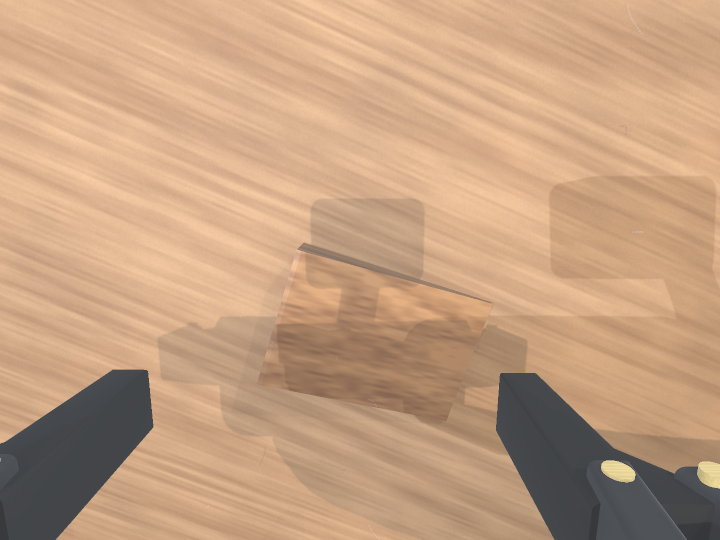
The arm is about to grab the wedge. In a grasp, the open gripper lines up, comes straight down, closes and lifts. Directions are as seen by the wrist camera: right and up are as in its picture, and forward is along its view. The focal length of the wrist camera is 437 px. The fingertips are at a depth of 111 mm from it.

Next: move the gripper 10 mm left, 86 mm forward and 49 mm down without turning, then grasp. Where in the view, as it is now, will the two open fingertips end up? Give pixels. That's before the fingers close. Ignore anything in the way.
[220, 452] and [414, 454]

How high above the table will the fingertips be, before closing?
13 mm

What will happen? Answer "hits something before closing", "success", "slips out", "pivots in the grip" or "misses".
misses
